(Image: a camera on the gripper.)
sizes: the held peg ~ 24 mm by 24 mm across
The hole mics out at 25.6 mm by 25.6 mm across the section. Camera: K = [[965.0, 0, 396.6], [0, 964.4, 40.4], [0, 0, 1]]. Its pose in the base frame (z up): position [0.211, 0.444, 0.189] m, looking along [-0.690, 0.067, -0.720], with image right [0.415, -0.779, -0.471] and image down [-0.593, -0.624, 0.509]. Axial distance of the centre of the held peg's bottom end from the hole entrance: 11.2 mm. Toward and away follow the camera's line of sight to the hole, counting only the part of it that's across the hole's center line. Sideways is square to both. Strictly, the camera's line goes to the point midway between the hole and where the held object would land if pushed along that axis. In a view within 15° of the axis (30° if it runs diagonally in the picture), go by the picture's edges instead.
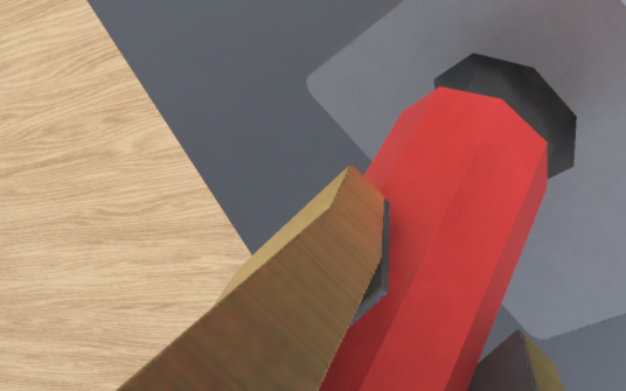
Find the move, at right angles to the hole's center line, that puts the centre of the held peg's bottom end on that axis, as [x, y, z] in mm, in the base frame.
[-2.0, -1.5, 0.0]
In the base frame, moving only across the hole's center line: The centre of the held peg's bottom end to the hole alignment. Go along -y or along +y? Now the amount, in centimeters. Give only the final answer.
0.15 cm -y
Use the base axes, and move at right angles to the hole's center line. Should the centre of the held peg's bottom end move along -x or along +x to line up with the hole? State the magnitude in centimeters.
0.20 cm -x
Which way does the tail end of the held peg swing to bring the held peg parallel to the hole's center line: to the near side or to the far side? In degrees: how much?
2.1° to the near side
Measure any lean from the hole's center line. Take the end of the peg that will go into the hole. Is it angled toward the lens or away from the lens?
Toward the lens
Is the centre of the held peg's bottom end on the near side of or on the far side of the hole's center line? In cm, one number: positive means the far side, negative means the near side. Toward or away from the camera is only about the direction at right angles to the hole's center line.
-0.21
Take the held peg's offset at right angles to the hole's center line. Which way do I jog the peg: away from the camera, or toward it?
away
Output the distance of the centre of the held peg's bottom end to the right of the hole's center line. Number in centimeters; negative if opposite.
-0.13
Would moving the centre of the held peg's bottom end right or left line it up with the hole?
Right
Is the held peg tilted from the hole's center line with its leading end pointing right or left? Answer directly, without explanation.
Left
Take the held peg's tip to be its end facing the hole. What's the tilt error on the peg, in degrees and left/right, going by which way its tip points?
6.5° left
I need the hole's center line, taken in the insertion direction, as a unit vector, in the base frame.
[0.00, 0.00, -1.00]
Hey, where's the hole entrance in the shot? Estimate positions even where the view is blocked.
(502, 122)
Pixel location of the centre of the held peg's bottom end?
(473, 149)
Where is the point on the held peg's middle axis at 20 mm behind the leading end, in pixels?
(428, 242)
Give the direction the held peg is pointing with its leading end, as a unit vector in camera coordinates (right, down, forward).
[0.39, -0.59, 0.71]
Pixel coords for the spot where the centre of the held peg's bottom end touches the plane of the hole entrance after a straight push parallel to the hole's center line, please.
(501, 110)
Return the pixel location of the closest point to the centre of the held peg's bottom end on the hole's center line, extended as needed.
(475, 161)
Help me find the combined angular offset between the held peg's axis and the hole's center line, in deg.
6.8
